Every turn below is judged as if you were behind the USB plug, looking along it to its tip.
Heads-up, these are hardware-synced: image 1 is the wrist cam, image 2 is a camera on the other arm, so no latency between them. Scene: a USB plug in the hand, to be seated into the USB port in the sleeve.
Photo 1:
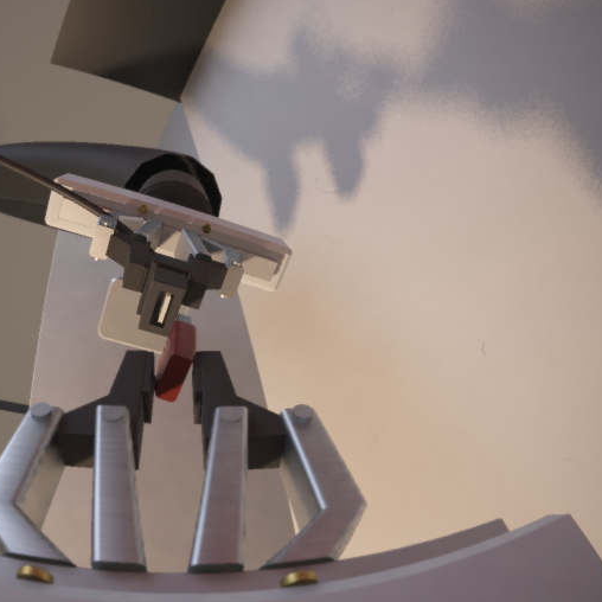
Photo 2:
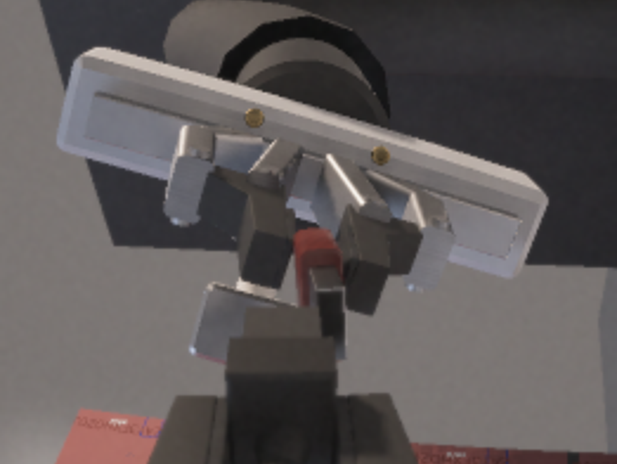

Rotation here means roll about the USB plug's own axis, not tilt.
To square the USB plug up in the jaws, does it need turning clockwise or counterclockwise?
Counterclockwise
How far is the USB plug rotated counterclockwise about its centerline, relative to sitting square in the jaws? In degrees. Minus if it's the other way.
-19.9
